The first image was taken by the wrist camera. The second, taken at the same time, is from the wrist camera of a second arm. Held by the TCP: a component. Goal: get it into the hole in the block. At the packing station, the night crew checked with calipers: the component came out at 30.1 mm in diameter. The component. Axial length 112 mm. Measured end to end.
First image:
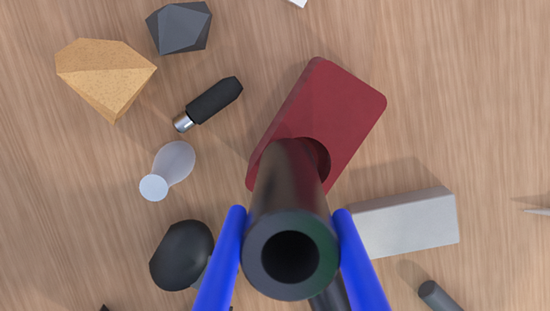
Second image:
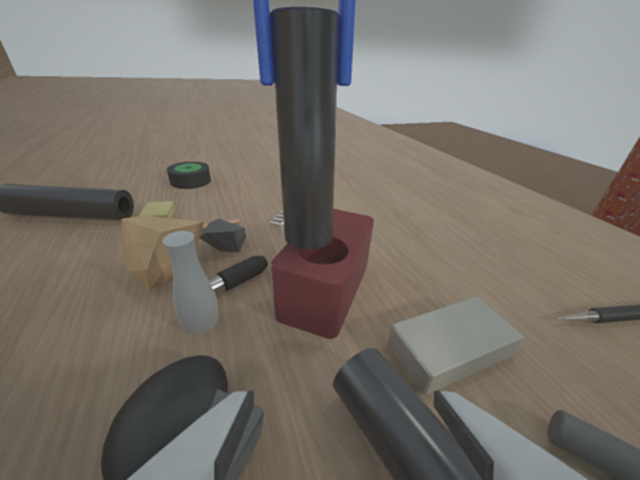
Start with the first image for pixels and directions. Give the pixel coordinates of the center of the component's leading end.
(287, 164)
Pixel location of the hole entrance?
(302, 164)
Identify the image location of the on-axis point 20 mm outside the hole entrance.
(305, 175)
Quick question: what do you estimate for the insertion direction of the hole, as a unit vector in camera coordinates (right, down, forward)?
[0.00, -0.27, 0.96]
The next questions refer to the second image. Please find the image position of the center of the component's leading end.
(308, 236)
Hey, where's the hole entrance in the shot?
(323, 248)
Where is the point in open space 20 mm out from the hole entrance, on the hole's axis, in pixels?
(324, 221)
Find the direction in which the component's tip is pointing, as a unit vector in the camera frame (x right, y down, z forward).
[-0.02, 0.86, 0.51]
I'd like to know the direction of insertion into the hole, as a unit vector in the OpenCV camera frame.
[-0.05, 0.83, 0.55]
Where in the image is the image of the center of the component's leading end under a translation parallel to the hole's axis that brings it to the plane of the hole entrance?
(308, 247)
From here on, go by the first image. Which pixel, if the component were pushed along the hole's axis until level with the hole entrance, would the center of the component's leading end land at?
(286, 160)
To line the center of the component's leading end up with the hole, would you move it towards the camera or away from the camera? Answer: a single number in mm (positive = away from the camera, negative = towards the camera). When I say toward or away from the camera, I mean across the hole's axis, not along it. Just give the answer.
4
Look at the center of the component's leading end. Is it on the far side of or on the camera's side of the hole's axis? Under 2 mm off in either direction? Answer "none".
Camera's side
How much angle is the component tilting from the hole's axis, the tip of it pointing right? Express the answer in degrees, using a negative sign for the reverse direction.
1
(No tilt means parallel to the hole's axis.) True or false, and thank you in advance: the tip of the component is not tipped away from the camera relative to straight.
False
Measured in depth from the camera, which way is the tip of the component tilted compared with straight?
Away from the camera
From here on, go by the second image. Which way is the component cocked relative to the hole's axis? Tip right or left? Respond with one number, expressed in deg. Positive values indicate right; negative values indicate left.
2
